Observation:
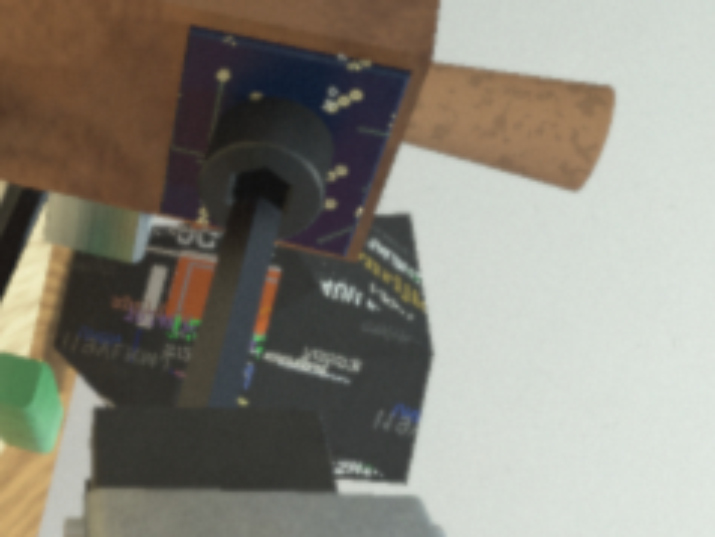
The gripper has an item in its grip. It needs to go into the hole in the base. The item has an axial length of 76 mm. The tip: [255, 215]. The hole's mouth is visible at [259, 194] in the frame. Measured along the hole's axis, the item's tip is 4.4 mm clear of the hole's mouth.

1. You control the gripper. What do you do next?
It's lined up and straight, so slide it straight in.
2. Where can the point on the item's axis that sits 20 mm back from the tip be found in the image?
[228, 322]
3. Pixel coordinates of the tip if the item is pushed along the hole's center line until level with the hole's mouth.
[260, 193]
